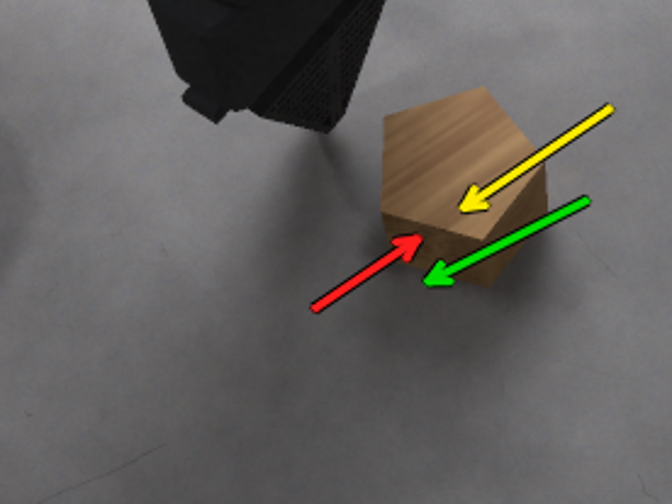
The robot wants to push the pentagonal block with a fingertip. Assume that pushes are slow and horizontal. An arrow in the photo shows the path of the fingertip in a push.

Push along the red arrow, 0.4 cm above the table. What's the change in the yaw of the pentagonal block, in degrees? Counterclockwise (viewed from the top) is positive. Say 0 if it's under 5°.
0
